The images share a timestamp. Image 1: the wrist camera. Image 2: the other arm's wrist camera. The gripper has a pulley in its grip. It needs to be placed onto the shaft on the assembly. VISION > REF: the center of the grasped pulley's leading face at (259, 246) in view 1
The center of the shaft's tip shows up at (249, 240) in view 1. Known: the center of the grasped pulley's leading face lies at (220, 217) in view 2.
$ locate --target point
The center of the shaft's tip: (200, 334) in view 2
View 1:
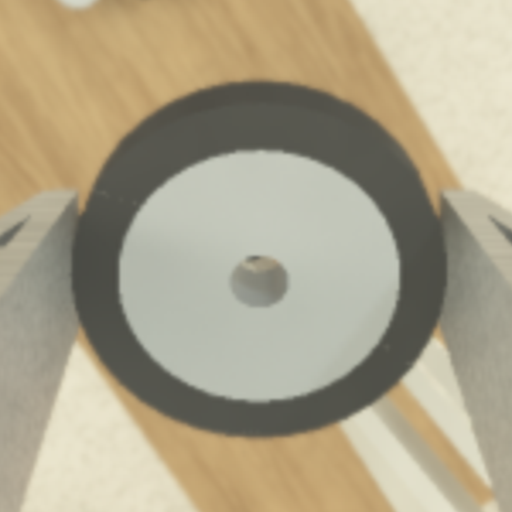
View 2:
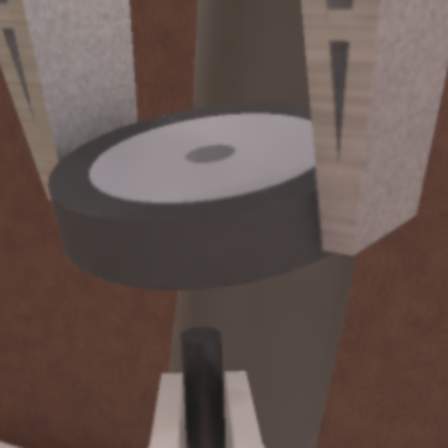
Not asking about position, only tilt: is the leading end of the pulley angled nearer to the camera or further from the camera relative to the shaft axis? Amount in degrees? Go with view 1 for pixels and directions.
Nearer, 9 degrees
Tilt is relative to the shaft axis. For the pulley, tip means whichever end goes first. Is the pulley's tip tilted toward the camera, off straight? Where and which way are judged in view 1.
Yes.
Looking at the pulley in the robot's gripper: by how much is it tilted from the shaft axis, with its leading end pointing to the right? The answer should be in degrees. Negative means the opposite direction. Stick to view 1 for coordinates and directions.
0
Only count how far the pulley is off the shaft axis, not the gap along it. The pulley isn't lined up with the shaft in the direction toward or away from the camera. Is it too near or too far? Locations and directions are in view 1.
Too near
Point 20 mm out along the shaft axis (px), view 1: (248, 285)
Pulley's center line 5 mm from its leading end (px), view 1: (259, 264)
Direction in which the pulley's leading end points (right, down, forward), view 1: [-0.01, -0.37, 0.93]
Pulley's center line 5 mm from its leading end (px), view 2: (215, 185)
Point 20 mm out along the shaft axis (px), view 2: (192, 201)
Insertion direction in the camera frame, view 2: [0.03, 0.93, 0.38]
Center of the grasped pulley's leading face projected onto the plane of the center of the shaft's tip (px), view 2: (225, 327)
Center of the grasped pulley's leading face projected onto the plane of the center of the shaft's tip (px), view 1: (259, 212)
